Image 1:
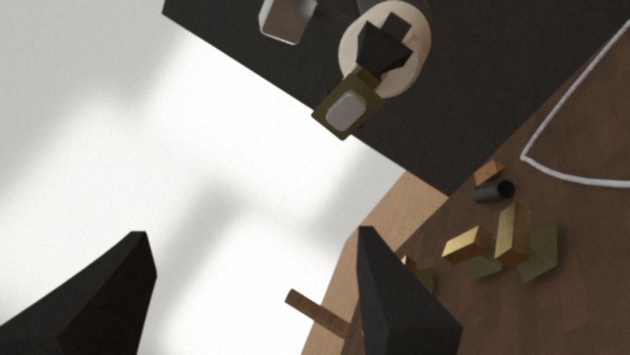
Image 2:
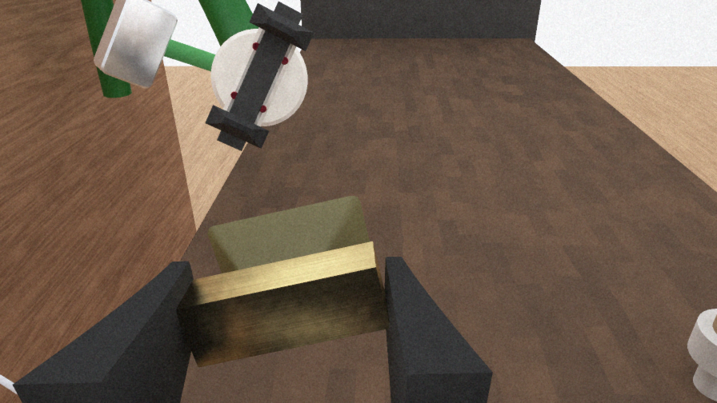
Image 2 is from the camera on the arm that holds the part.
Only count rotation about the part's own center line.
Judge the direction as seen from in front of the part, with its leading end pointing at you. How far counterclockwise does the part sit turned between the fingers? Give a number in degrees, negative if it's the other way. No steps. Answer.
-12

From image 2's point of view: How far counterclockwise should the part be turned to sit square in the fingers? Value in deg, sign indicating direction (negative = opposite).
-12

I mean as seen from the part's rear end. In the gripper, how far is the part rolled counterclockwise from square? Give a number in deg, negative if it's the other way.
12

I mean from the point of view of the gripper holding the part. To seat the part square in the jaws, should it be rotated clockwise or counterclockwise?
clockwise
